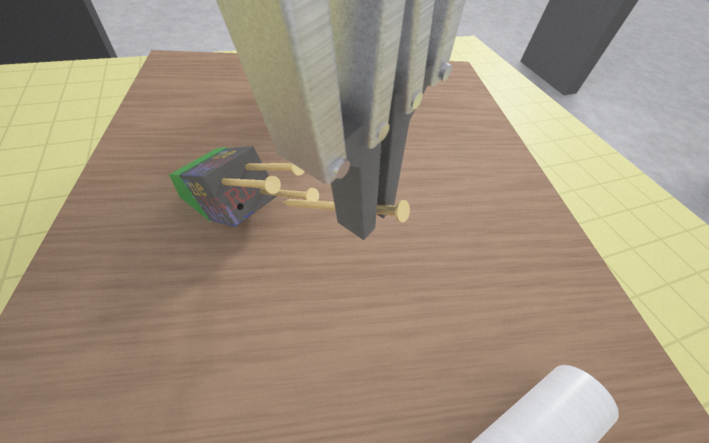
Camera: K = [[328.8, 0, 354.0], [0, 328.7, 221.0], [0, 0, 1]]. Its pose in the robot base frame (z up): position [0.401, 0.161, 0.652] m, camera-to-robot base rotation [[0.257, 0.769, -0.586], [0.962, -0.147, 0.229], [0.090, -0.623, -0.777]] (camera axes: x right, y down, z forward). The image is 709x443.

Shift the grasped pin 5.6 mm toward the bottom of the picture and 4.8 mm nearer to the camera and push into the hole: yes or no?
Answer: Yes. It's already straight, so go ahead.
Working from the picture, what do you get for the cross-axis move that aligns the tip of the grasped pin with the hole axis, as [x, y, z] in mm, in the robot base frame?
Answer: [4.8, -5.5, -0.9]
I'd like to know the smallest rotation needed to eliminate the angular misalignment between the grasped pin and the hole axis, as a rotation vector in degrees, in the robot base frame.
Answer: [1, 1, -2]
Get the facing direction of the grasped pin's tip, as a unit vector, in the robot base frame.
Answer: [-0.65, -0.54, -0.54]
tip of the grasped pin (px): [283, 202]
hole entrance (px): [240, 206]
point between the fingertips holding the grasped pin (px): [366, 214]
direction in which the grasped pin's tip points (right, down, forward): [-0.74, -0.08, 0.67]
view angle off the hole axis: 27 deg
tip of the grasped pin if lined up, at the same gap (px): [273, 212]
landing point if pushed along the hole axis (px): [249, 198]
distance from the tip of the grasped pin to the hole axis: 7.3 mm
